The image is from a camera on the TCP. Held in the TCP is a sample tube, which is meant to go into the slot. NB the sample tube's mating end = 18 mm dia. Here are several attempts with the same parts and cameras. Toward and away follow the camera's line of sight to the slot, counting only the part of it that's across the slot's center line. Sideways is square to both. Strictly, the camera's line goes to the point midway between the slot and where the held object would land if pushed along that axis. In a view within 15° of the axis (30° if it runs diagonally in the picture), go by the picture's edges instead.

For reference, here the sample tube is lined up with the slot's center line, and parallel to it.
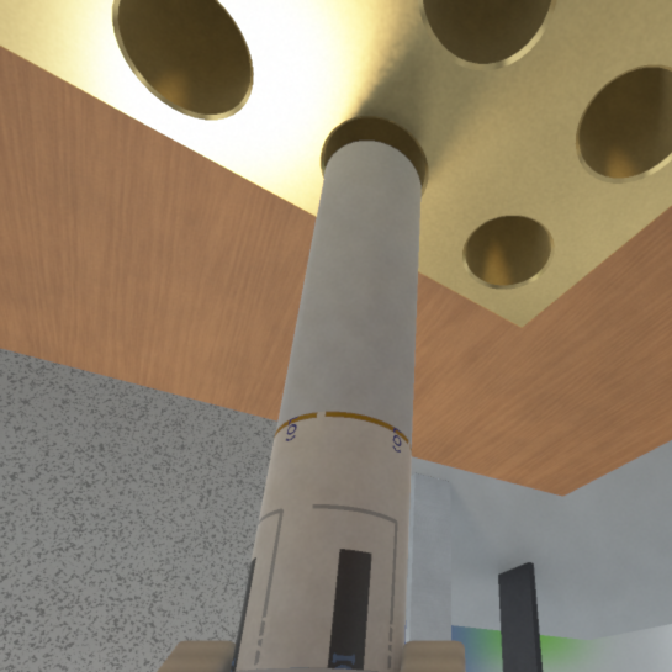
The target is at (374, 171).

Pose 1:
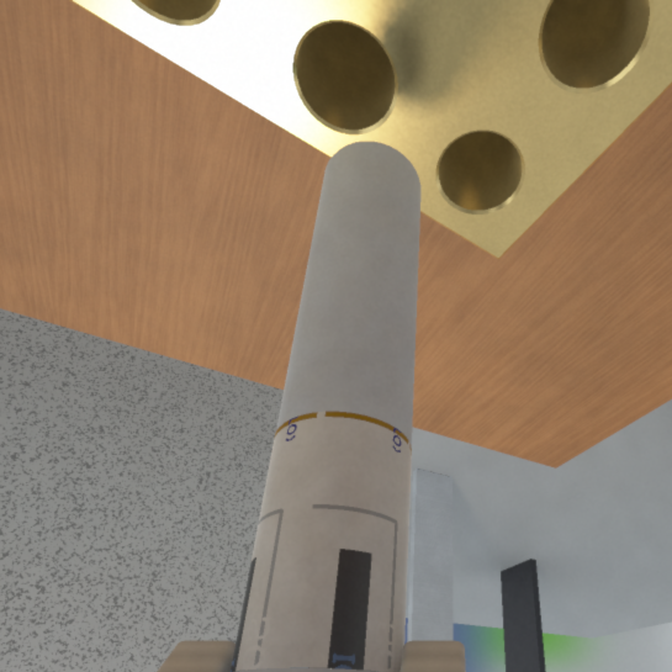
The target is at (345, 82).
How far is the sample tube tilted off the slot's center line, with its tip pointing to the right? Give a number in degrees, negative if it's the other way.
0
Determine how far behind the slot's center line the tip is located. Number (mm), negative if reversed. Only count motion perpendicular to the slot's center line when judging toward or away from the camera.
4.7
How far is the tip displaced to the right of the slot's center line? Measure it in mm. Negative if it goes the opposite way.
7.8

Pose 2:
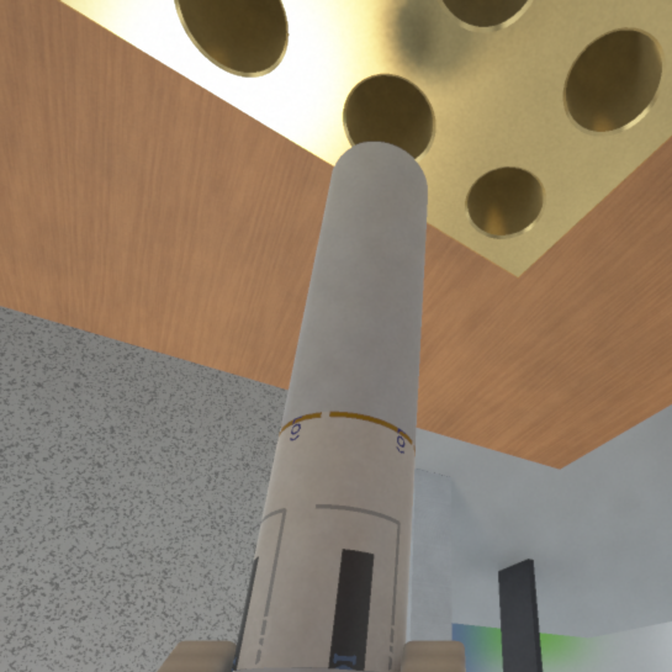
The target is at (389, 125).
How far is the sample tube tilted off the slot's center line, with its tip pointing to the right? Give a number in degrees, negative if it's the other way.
1
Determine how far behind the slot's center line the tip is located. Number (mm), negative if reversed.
-4.1
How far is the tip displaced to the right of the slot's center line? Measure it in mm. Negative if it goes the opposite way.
-0.6

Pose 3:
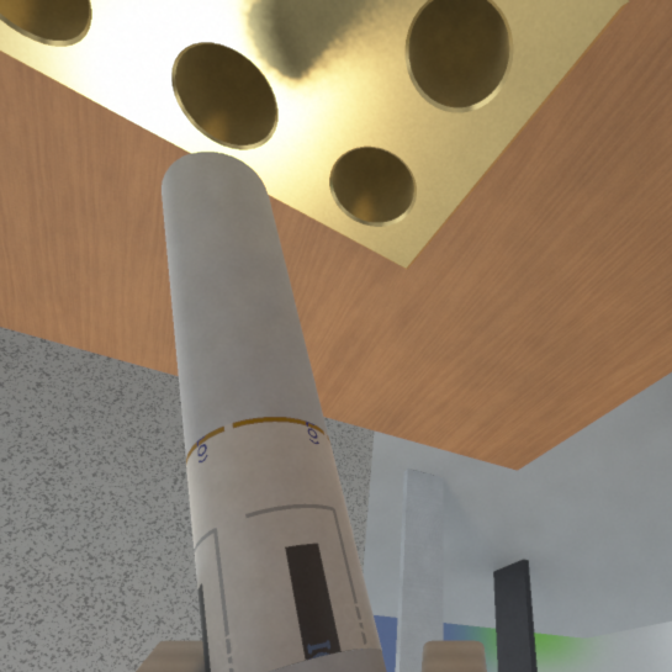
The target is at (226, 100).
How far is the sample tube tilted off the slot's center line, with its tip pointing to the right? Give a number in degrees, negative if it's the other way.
-15
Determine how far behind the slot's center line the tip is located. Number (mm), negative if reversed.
0.3
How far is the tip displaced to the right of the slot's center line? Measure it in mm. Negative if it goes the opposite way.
4.0

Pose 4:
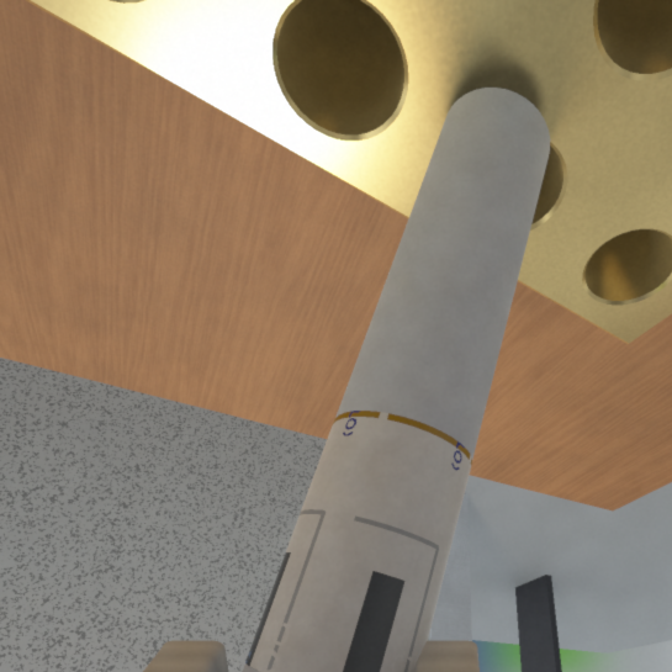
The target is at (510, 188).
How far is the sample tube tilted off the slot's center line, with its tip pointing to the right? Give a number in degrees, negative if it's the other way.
16
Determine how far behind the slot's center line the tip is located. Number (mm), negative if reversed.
-10.9
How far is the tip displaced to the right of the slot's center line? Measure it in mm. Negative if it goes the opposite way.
-1.5

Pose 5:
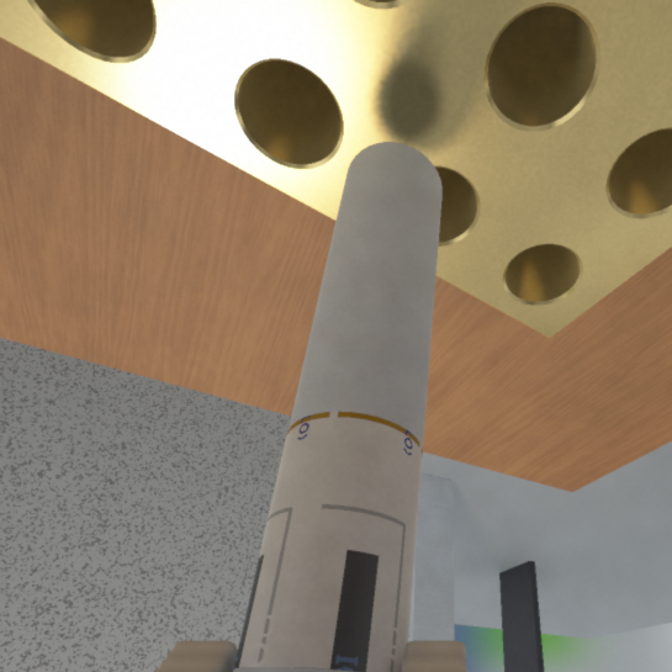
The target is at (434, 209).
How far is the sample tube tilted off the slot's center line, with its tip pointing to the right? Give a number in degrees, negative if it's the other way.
3
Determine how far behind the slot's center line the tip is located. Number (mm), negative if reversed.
-14.3
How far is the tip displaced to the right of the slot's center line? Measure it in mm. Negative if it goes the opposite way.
-8.4

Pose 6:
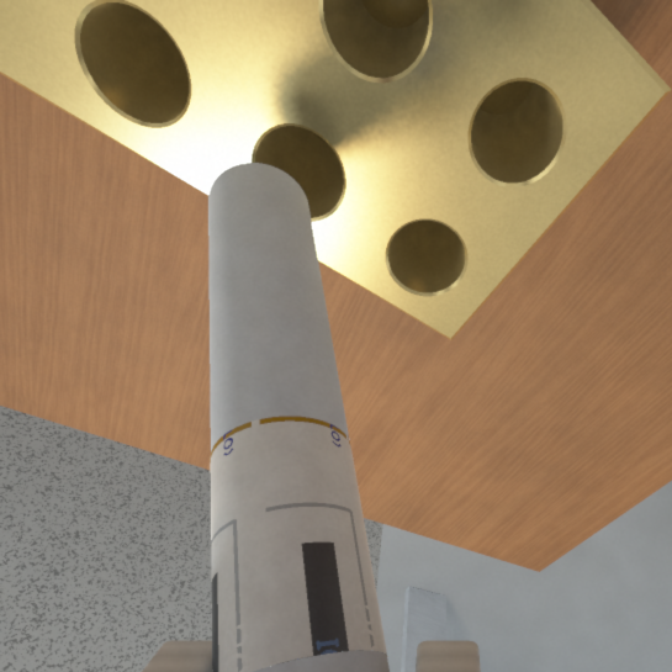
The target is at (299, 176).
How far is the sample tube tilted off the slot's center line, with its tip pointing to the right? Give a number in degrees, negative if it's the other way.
-18
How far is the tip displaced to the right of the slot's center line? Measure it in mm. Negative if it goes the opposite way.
-3.7
